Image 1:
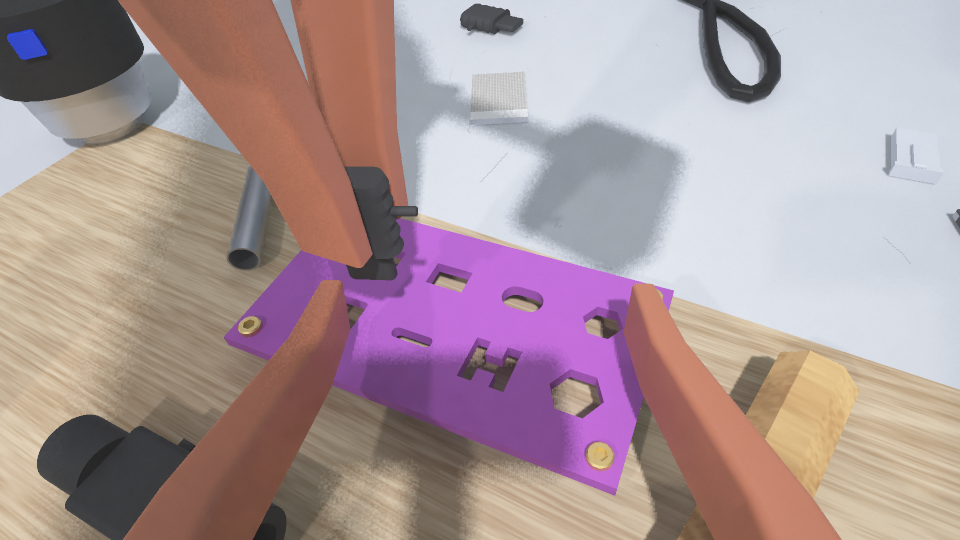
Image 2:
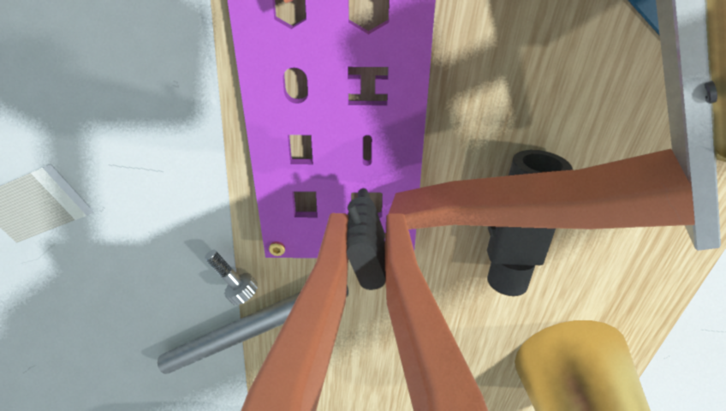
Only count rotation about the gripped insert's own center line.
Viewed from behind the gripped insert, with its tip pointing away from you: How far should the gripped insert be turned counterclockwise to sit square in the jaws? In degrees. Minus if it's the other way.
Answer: -17.9
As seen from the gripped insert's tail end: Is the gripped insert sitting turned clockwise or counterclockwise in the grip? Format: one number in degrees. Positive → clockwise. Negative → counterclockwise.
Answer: -17.9
